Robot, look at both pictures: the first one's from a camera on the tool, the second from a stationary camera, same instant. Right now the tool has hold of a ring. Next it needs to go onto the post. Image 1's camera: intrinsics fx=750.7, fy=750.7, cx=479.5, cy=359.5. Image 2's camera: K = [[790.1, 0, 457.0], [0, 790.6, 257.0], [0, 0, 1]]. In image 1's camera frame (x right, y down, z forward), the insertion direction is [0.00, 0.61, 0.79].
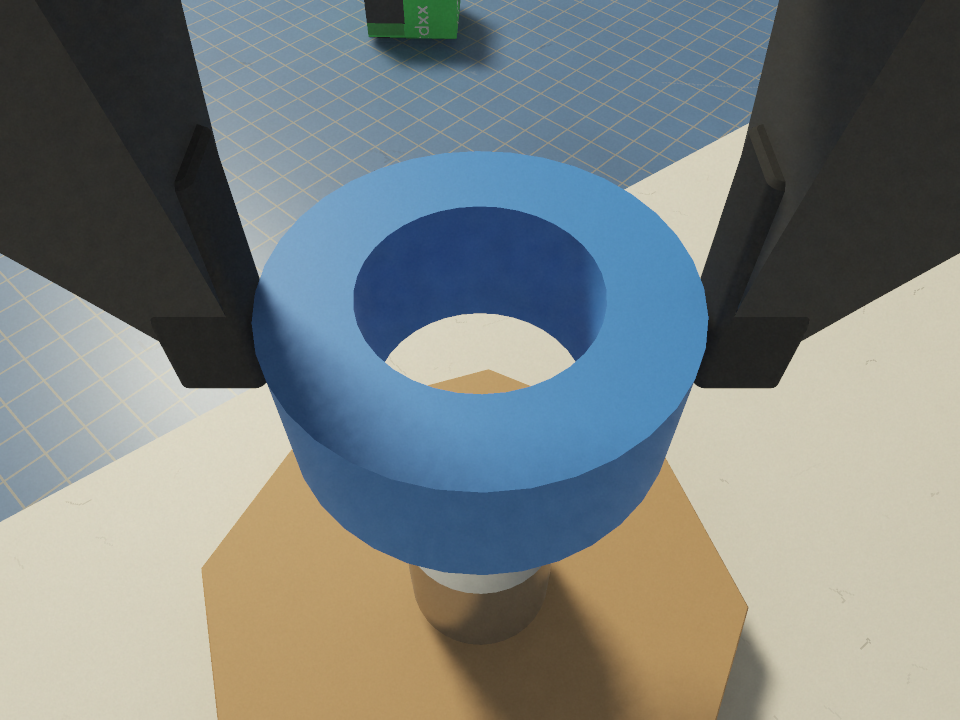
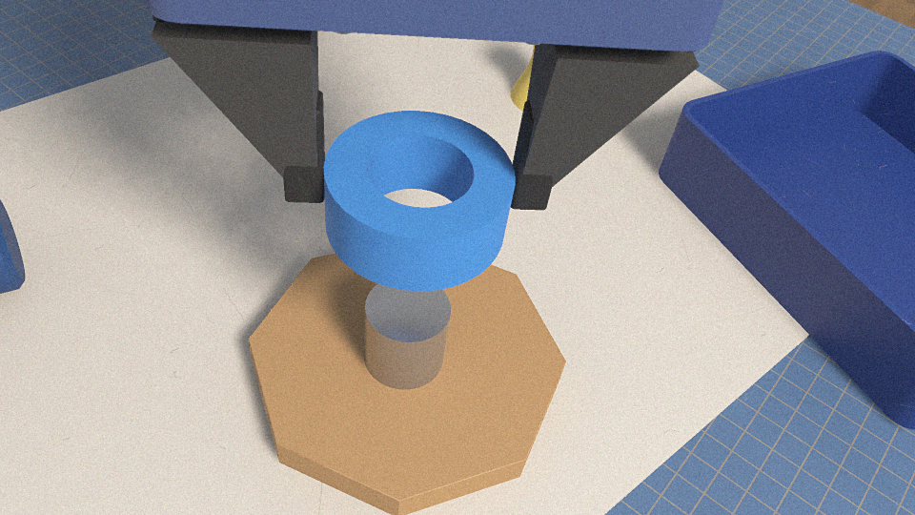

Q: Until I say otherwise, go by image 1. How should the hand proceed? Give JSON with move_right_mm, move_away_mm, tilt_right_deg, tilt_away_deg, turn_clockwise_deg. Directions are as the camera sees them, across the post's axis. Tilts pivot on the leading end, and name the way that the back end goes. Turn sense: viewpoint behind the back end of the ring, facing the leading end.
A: {"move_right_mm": 0.0, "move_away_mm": 0.4, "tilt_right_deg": 0, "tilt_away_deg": 0, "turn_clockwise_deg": 0}

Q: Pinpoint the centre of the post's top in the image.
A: (480, 516)

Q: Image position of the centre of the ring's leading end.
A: (480, 393)

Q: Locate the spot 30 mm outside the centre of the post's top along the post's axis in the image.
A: (480, 403)

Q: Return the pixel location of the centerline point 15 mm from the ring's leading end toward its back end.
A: (479, 307)

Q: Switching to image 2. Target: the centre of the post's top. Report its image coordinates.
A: (408, 307)

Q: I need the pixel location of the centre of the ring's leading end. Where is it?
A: (415, 223)

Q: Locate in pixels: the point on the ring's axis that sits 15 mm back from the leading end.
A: (419, 177)

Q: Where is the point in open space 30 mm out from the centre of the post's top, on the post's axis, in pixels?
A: (415, 231)

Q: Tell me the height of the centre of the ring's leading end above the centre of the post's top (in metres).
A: 0.0326 m

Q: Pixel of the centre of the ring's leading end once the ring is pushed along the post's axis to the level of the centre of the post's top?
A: (408, 306)

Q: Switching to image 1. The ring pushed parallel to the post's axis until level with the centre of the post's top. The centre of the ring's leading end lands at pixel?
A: (480, 518)
